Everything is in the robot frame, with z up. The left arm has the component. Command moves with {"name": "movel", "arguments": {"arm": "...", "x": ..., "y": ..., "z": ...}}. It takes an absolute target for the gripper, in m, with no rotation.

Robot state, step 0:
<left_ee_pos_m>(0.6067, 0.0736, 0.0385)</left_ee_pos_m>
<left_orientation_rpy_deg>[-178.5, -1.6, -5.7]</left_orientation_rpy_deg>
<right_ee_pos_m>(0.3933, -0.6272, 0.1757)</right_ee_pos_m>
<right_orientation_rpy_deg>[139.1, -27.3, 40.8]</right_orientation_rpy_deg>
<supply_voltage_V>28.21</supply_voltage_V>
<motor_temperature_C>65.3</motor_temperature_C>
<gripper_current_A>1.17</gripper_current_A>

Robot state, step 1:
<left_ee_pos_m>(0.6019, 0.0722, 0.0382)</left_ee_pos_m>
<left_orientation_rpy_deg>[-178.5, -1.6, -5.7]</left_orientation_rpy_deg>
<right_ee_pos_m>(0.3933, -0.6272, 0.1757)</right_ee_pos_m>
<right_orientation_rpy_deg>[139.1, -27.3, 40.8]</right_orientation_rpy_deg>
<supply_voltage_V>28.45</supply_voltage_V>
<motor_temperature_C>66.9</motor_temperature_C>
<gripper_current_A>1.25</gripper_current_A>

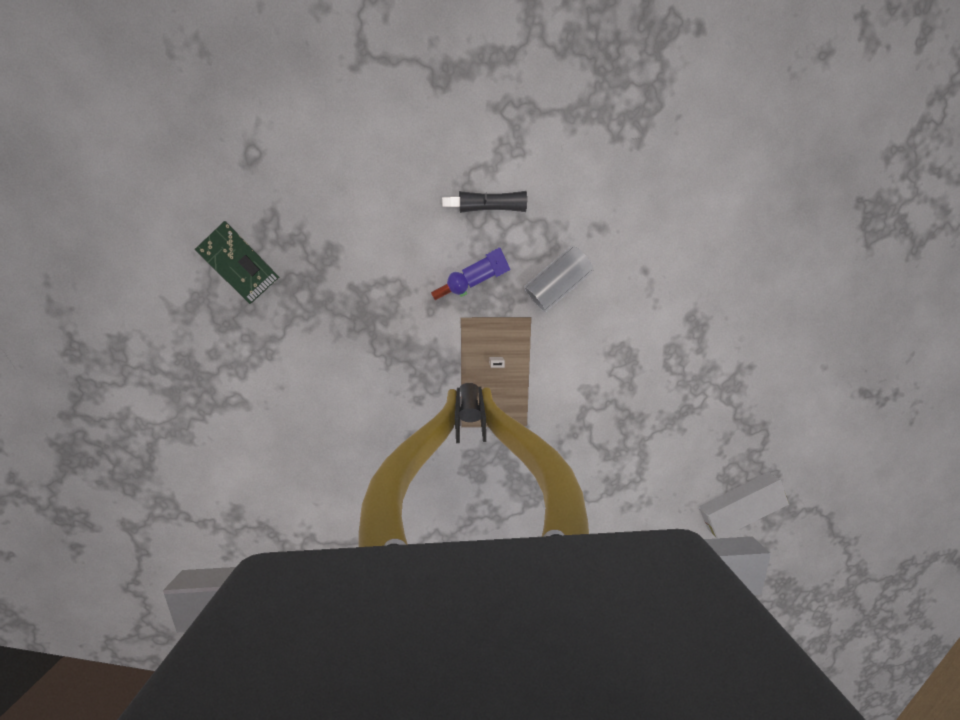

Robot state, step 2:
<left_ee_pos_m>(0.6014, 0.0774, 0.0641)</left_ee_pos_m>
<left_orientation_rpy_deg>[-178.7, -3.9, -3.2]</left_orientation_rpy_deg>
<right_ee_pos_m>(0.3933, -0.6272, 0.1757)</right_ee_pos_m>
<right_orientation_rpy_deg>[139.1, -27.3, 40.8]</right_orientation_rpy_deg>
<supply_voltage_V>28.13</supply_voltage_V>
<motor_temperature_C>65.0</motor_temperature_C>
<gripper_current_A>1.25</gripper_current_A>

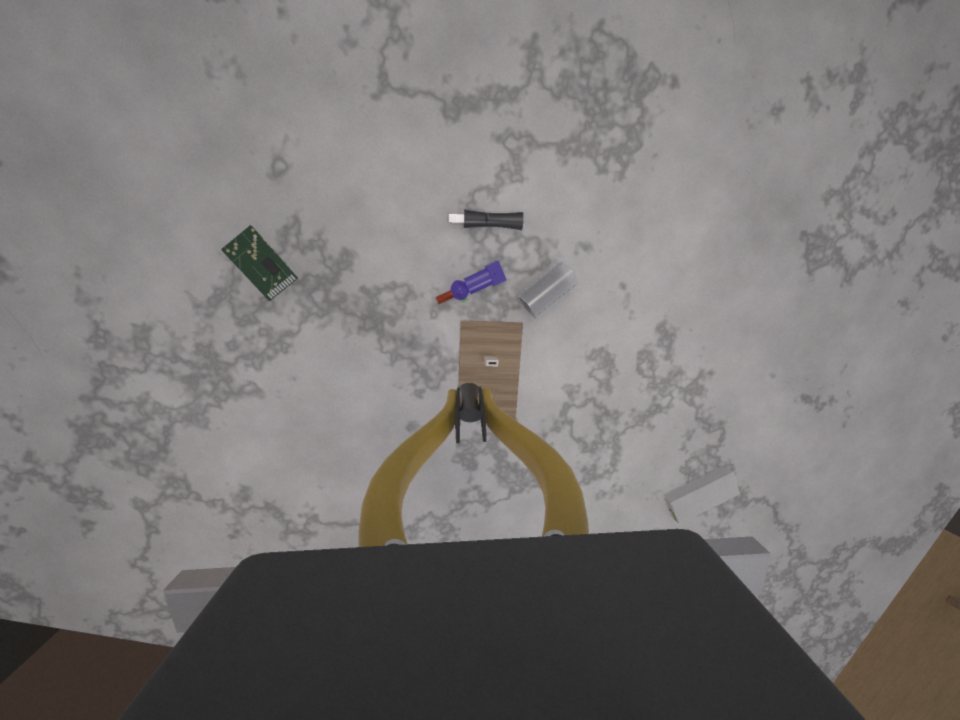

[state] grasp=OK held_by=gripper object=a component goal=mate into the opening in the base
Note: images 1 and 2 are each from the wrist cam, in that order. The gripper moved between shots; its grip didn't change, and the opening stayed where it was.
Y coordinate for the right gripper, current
-0.6272 m

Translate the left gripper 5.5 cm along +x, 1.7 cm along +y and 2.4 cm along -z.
{"name": "movel", "arguments": {"arm": "left", "x": 0.6564, "y": 0.0944, "z": 0.0401}}
